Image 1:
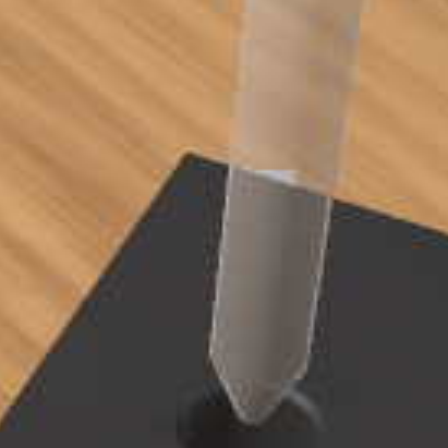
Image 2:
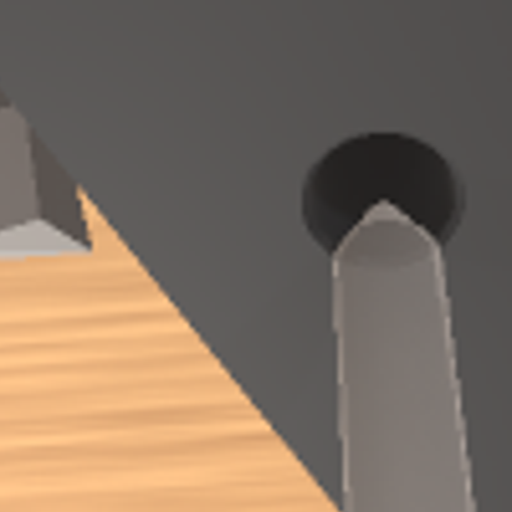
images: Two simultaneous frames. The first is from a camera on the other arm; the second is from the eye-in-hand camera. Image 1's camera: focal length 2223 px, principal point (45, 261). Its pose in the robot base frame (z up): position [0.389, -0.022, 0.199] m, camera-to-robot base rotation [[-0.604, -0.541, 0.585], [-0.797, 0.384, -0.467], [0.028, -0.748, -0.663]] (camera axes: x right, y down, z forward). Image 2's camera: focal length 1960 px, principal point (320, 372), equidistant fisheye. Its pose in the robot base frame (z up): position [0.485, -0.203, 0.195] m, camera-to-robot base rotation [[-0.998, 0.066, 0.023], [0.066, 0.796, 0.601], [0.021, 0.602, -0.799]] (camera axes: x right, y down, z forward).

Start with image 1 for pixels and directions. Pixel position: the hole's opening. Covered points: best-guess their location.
(251, 430)

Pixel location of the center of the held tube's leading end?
(251, 417)

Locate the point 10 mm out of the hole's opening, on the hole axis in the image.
(262, 346)

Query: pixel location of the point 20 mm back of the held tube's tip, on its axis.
(273, 240)

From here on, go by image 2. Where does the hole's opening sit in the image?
(383, 200)

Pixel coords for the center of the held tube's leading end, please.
(383, 213)

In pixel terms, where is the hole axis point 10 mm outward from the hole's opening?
(389, 271)

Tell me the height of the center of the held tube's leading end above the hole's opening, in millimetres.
1.6

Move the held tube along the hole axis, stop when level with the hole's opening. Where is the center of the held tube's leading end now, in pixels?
(382, 202)

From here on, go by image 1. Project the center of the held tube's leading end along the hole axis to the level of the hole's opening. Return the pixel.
(249, 430)

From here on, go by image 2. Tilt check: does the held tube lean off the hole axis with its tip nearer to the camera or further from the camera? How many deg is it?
0 degrees

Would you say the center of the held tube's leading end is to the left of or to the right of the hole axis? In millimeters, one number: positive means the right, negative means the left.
-0.1

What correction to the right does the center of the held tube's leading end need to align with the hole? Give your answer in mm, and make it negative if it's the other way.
0.1
